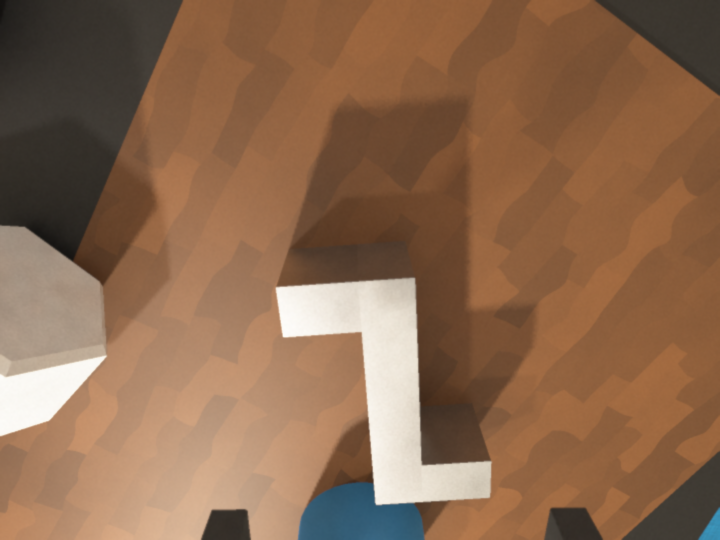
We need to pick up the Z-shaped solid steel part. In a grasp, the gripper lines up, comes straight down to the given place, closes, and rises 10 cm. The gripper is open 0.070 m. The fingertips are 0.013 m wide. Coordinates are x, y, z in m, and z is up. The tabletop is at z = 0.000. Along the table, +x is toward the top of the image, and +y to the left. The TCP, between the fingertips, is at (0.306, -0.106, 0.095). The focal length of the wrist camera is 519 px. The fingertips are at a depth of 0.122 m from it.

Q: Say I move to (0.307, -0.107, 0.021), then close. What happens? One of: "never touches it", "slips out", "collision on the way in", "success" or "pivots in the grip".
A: success

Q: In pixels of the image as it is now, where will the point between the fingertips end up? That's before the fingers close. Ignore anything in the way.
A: (386, 355)

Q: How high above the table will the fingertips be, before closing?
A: 0.021 m

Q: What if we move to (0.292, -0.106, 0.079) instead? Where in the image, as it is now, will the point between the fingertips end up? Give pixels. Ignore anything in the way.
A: (392, 517)

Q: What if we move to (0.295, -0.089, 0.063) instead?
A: (334, 463)

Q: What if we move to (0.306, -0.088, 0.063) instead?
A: (328, 436)

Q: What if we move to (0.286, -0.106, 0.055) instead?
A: (387, 466)
